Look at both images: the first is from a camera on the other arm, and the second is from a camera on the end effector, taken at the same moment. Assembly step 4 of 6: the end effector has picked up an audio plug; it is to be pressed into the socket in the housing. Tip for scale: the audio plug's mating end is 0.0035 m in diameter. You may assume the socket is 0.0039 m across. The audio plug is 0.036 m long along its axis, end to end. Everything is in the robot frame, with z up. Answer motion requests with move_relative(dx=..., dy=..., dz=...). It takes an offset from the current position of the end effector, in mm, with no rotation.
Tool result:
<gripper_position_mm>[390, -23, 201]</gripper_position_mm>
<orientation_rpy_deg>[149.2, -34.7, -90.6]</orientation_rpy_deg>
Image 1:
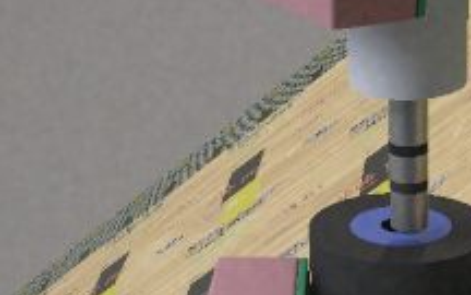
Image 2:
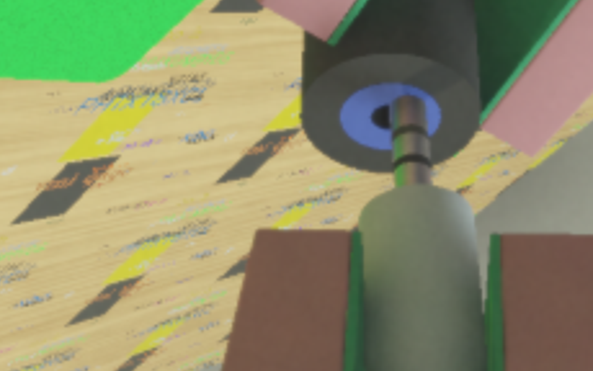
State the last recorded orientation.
[149.2, -34.7, -90.6]
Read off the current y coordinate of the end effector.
-23
